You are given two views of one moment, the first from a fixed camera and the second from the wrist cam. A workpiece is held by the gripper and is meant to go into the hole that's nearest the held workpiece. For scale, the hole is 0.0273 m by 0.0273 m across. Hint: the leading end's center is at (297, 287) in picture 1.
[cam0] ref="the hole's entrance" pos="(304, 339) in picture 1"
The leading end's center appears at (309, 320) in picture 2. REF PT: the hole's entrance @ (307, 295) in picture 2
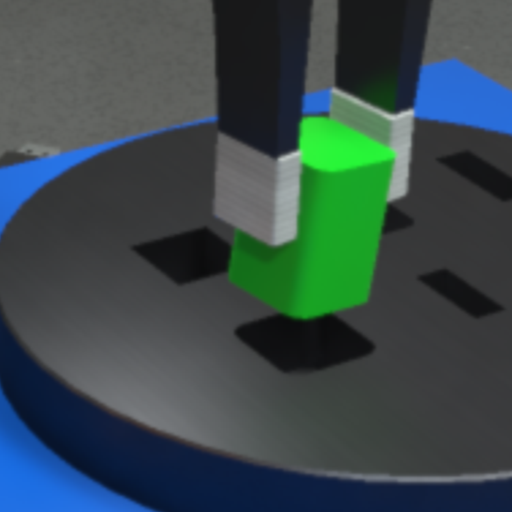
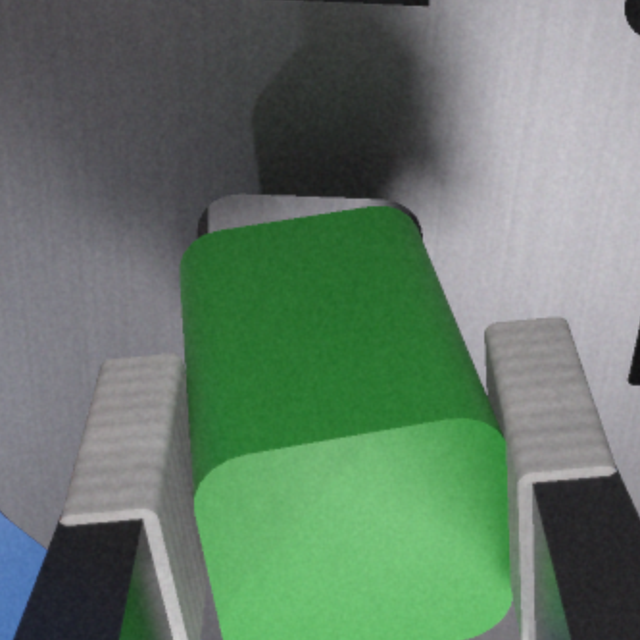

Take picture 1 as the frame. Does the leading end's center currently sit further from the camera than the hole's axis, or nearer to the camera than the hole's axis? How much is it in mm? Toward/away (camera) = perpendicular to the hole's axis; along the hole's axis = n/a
further, 3.3 mm
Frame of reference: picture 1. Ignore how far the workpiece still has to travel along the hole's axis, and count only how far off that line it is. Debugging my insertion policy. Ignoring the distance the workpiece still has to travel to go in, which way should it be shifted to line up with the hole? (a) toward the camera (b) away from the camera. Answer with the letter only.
a
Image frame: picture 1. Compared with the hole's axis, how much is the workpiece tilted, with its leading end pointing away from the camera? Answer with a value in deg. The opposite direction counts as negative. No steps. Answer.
-4
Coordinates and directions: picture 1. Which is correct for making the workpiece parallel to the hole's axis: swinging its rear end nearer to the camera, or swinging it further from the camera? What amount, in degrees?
nearer, 4°
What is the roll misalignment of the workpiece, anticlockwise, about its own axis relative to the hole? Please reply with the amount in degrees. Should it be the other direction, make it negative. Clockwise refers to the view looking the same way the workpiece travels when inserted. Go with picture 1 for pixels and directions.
9
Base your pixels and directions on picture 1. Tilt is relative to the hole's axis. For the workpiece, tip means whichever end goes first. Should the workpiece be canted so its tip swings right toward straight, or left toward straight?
Right
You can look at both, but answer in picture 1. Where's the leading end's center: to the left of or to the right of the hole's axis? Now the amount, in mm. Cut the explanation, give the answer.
left, 2.5 mm
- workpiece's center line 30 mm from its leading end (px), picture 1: (319, 171)
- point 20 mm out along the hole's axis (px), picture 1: (309, 265)
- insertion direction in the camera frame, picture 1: [-0.04, 0.87, 0.49]
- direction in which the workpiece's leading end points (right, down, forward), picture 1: [-0.15, 0.89, 0.42]
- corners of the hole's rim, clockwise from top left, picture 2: (196, 192), (426, 201), (408, 387), (198, 381)
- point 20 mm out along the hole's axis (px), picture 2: (307, 391)
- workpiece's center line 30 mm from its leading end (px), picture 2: (349, 498)
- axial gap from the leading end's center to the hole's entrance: 12.2 mm
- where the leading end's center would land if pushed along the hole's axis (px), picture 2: (309, 266)
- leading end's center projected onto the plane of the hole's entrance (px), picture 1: (294, 332)
